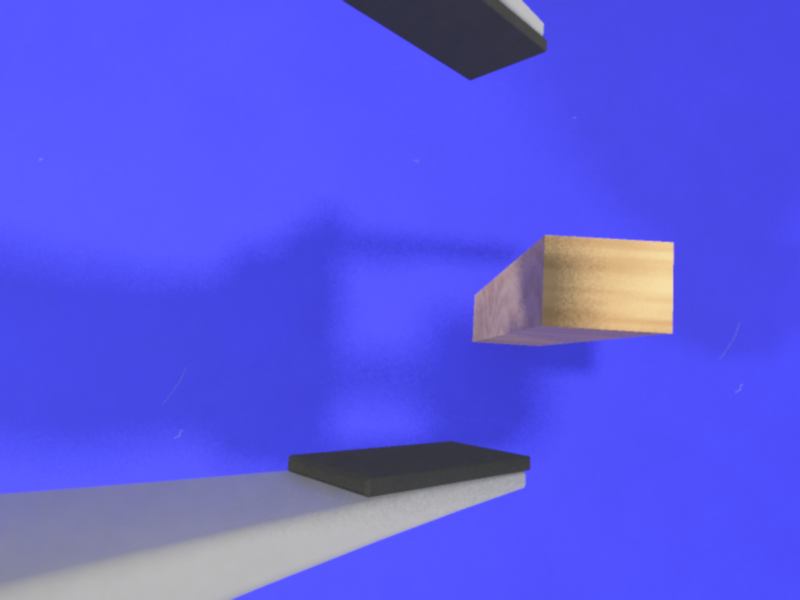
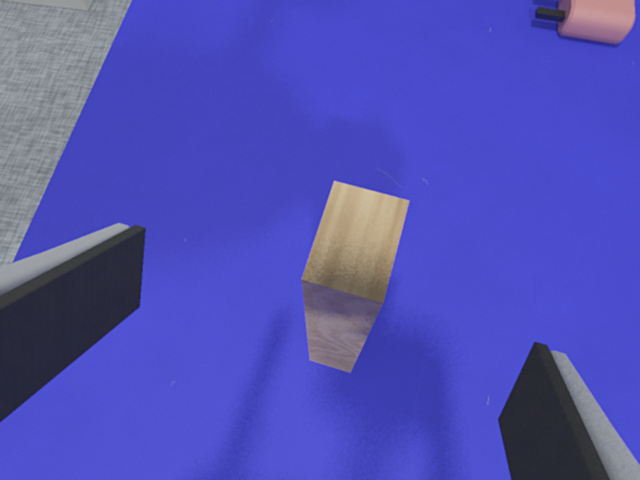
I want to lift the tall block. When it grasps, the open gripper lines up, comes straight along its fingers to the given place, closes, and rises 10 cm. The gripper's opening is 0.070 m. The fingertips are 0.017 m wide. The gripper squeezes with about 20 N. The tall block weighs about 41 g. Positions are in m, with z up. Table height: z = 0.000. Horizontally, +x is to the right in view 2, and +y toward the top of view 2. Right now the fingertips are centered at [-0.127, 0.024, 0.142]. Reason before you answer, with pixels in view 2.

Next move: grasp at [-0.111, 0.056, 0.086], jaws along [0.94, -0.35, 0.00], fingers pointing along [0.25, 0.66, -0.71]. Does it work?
Open fingertips: [268, 228] and [475, 299]
Their height above the table: 0.086 m
Way in: clear.
The fingers overlap it by 0.040 m from their tips.
Width at the pads: 0.021 m
Once gripped, the pads press on it head-on.
Weight: about 41 g
Center of mass: [344, 304]
The pads can hold that.
Answer: Yes.
